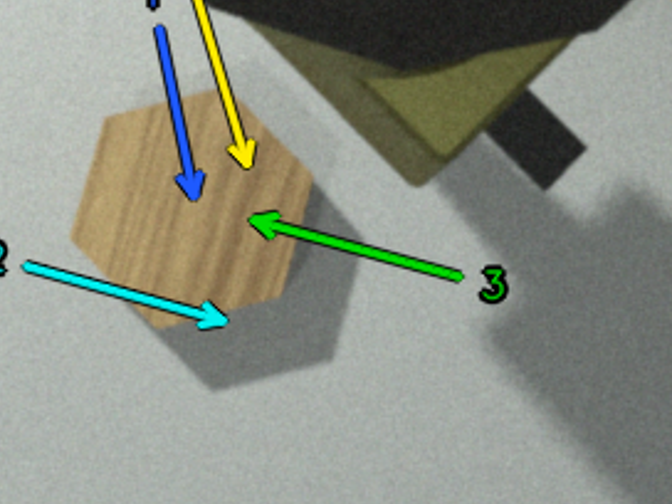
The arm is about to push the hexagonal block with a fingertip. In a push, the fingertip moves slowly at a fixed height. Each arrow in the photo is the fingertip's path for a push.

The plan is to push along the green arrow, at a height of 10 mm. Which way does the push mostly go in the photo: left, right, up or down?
left

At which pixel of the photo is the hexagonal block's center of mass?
(195, 208)

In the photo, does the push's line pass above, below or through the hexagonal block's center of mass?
Through it

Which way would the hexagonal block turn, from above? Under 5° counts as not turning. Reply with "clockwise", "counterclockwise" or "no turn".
no turn
